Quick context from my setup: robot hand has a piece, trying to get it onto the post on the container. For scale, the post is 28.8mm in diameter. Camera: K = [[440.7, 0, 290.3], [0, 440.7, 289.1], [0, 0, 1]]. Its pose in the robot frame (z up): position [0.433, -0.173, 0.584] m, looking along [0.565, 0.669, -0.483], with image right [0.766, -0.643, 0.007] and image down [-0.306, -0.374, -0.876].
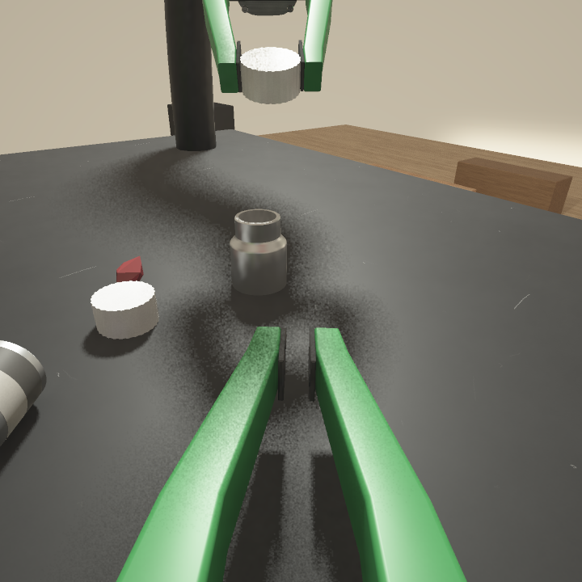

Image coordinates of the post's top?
(257, 216)
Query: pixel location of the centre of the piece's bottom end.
(271, 90)
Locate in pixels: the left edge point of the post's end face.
(235, 216)
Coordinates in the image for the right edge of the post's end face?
(279, 215)
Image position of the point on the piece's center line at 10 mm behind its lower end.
(270, 73)
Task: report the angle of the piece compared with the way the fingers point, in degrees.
84
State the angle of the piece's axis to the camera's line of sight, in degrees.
66
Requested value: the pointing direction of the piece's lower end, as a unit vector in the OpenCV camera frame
[-0.01, 0.66, 0.75]
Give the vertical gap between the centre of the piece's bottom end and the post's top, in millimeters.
70
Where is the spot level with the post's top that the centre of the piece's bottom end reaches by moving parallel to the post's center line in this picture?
(272, 206)
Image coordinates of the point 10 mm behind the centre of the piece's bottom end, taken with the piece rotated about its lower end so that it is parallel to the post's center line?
(270, 71)
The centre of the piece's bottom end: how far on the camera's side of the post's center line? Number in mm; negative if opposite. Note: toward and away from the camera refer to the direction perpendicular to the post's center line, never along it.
-19
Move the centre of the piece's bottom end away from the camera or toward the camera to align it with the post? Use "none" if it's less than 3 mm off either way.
toward
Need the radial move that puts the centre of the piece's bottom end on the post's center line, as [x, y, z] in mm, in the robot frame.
[-19.1, -9.1, 0.0]
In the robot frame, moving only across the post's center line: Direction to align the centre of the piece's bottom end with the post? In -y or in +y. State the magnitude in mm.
9 mm -y
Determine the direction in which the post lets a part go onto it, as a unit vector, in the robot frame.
[0.00, 0.00, -1.00]
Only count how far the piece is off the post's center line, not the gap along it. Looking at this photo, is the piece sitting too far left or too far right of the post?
It's sitting too far right.
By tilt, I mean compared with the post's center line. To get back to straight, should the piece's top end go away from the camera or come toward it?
Away
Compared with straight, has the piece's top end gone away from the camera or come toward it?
Toward
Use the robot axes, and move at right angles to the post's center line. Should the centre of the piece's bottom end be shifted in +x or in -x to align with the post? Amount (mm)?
19 mm -x
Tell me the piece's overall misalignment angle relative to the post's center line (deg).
20
